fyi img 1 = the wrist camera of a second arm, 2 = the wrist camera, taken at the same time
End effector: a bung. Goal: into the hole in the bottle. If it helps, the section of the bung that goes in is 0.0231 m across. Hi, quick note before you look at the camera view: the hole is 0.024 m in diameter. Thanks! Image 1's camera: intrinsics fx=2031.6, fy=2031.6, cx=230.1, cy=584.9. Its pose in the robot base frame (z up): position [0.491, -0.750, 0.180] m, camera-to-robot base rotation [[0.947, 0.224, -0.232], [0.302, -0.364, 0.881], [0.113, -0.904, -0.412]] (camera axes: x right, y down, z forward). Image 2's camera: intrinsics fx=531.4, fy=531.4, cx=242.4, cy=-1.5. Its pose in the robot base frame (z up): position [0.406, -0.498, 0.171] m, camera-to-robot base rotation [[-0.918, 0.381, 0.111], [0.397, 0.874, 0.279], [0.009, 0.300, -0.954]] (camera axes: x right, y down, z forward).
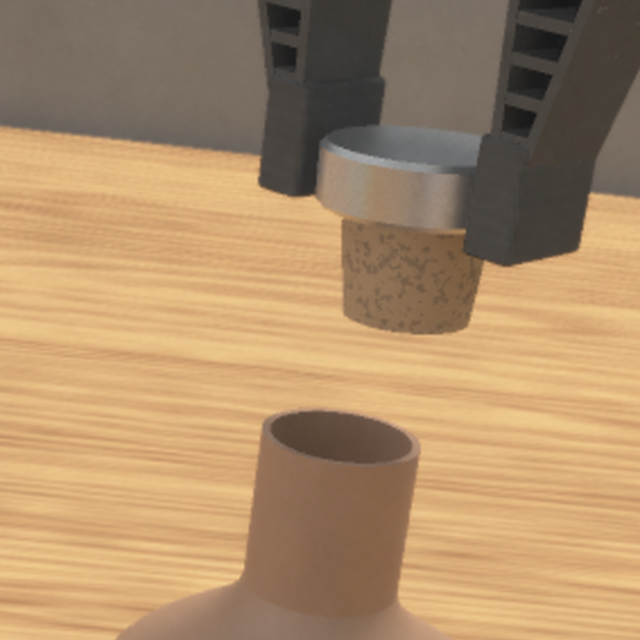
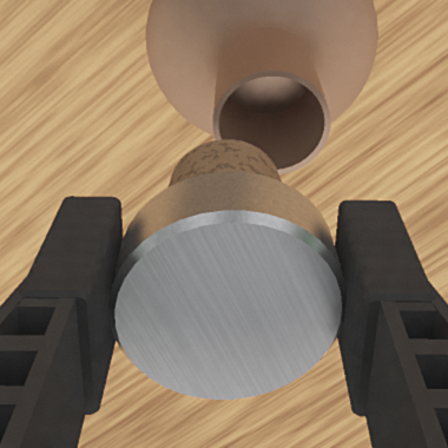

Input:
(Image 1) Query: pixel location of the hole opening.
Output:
(341, 436)
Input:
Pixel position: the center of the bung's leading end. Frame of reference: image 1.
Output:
(405, 316)
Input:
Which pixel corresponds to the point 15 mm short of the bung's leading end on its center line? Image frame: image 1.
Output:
(416, 223)
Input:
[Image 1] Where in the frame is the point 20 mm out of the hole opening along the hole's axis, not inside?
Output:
(357, 321)
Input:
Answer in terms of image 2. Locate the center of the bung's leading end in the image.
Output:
(225, 187)
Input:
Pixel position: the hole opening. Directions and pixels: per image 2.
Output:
(271, 124)
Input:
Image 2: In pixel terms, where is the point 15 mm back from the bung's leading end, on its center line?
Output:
(227, 249)
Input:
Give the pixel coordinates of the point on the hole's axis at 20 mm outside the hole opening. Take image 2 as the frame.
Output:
(278, 180)
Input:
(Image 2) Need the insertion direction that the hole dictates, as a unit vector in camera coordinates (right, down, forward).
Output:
[-0.01, -0.30, 0.95]
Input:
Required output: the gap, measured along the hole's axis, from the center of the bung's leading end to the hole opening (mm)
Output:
23.9
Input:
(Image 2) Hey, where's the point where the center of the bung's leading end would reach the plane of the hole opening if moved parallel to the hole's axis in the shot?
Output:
(227, 120)
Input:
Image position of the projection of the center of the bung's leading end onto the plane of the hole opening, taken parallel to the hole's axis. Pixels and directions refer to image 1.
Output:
(384, 456)
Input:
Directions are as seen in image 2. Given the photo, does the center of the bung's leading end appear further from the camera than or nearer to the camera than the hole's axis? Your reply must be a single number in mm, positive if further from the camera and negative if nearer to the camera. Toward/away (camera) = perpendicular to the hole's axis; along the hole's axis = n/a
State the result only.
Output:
-1.7
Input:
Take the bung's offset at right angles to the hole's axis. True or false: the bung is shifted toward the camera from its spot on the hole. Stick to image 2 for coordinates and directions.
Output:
True
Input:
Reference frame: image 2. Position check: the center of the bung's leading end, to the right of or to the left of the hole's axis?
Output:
Left
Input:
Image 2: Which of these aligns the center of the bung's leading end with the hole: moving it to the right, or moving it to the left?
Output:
Right
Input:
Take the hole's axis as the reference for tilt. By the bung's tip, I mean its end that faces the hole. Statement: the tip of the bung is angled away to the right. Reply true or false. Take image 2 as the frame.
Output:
false
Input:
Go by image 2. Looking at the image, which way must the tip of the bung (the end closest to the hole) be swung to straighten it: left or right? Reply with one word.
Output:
right
